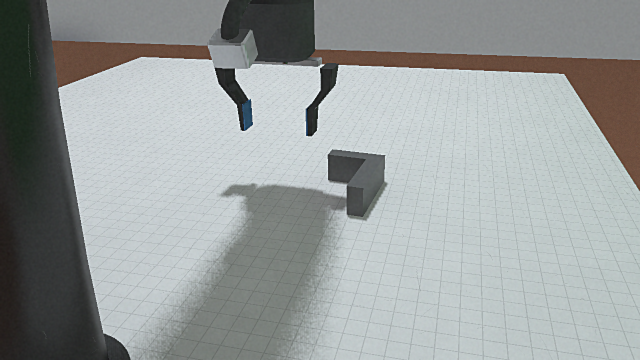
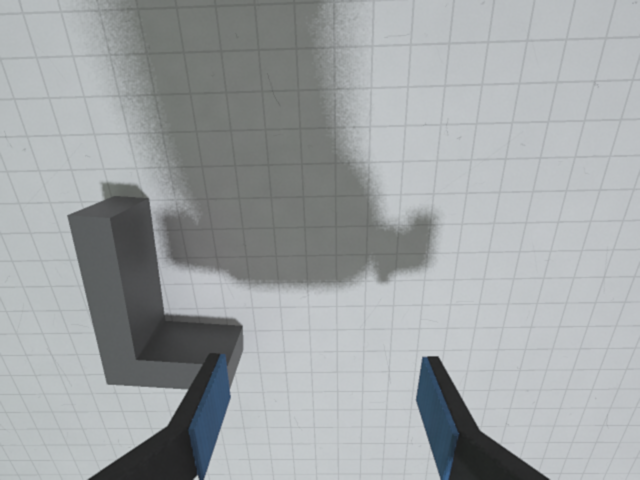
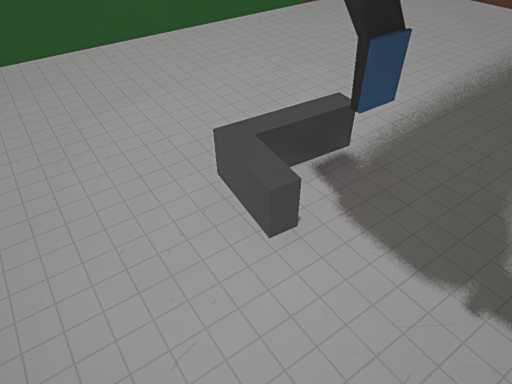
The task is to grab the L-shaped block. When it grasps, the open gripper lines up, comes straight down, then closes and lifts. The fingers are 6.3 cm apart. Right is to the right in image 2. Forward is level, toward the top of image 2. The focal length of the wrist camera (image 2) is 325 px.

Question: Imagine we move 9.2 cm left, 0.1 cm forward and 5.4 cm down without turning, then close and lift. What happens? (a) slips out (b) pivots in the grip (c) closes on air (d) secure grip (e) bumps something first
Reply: d
